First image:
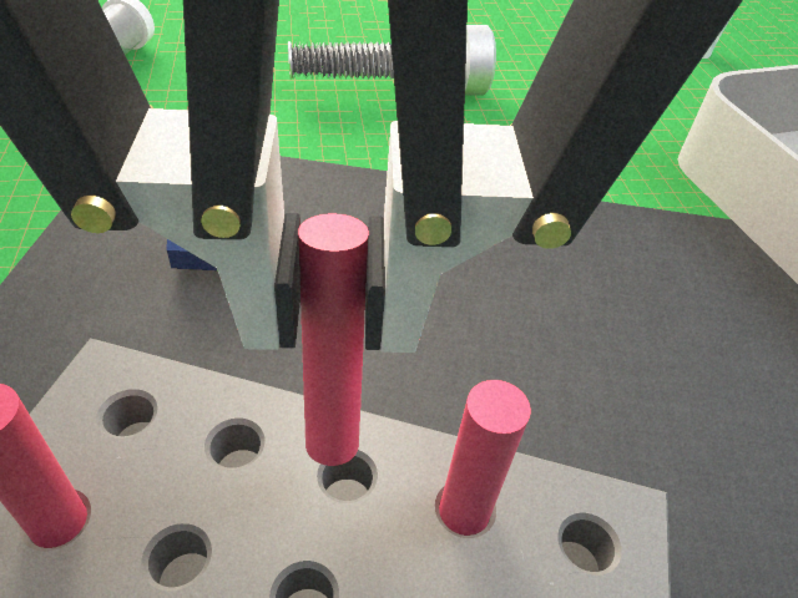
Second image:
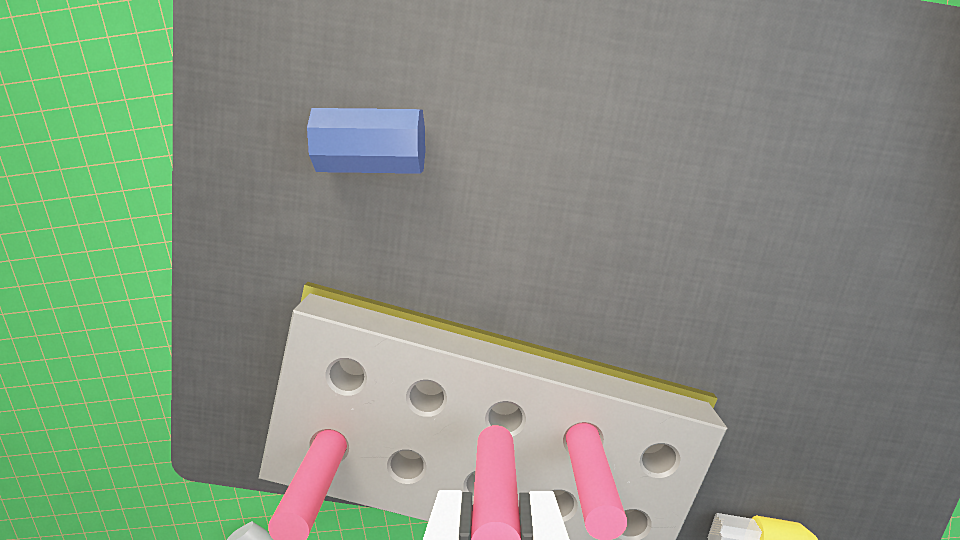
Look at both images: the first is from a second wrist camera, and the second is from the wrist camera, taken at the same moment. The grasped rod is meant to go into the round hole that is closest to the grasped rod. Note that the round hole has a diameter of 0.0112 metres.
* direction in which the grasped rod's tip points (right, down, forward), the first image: [-0.07, 0.79, 0.61]
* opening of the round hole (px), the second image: (505, 419)
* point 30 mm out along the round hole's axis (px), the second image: (507, 477)
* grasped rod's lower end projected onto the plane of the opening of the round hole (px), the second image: (495, 419)
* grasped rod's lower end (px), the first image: (332, 444)
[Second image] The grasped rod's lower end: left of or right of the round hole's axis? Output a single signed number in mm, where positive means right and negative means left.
-3.3
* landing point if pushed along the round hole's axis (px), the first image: (332, 475)
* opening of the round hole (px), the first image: (347, 474)
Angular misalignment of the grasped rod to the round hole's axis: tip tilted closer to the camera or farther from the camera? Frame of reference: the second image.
farther
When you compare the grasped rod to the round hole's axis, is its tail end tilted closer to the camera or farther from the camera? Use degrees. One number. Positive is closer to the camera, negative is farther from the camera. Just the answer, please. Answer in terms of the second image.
+9
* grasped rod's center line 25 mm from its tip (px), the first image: (332, 353)
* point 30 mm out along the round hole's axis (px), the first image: (350, 395)
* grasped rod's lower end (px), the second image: (495, 442)
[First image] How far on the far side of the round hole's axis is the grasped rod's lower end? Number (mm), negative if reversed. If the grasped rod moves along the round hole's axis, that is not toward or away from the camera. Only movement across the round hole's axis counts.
-0.1
